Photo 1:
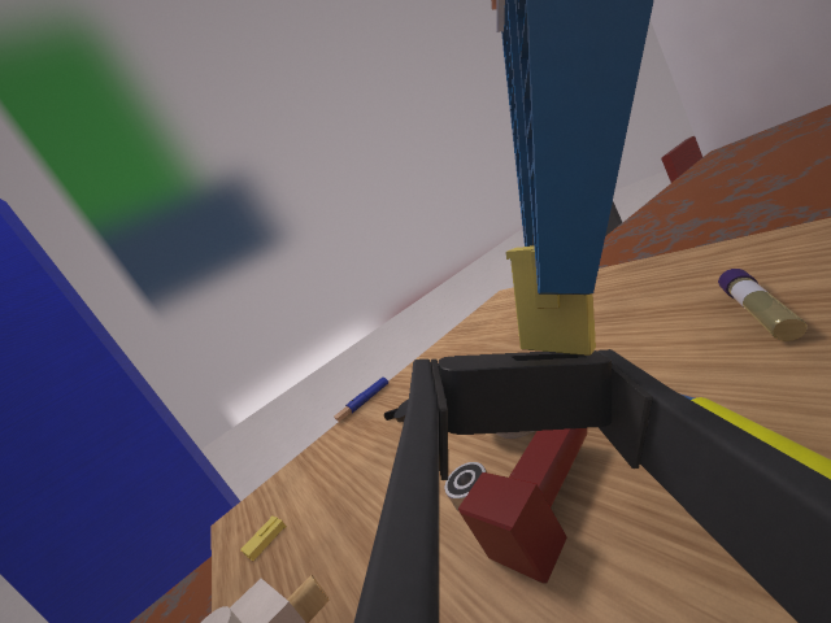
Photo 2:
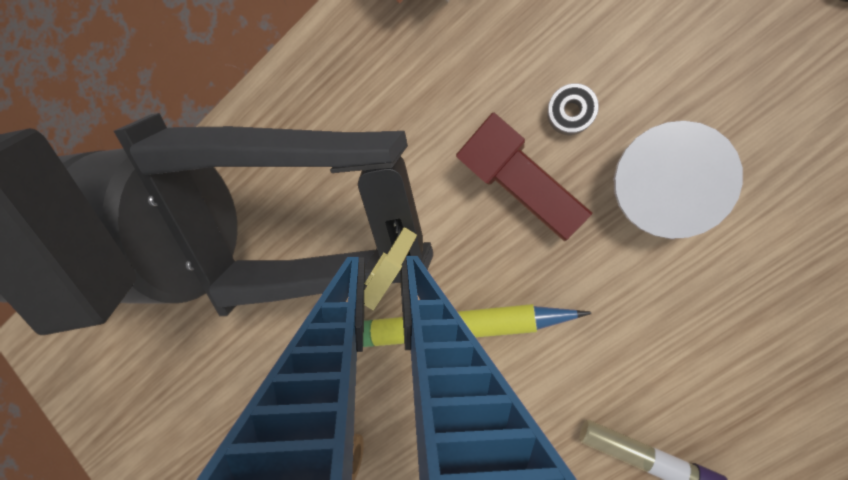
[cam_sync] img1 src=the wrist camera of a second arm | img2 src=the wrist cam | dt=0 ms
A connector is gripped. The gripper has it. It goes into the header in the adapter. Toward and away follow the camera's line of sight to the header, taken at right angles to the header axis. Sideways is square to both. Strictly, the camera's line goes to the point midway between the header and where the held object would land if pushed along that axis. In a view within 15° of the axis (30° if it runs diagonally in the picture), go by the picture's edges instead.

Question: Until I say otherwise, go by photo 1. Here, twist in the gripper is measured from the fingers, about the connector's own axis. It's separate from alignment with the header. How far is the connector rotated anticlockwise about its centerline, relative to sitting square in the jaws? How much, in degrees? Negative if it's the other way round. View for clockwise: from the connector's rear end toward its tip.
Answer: -28
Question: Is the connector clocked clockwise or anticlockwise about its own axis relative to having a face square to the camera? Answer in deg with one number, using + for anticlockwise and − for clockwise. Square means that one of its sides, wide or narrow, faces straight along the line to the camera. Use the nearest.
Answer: -19
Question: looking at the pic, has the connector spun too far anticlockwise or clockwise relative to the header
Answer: clockwise
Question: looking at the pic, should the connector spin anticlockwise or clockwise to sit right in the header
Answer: anticlockwise
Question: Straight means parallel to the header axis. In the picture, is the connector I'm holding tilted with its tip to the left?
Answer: No
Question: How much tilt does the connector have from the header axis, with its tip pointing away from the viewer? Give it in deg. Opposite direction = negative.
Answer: 11
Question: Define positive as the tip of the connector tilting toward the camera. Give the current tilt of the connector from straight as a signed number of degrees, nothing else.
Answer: -11
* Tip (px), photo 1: (556, 348)
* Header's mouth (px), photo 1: (548, 356)
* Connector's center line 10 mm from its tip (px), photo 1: (553, 312)
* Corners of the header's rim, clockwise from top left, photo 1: (509, 356), (577, 352), (588, 357), (516, 361)
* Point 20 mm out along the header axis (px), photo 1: (547, 280)
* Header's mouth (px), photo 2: (398, 240)
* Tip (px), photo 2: (399, 248)
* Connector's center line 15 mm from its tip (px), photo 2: (388, 267)
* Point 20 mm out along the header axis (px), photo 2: (394, 271)
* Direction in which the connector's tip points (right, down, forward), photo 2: [0.20, -0.42, 0.88]
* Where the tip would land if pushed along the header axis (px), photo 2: (399, 245)
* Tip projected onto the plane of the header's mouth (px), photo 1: (556, 356)
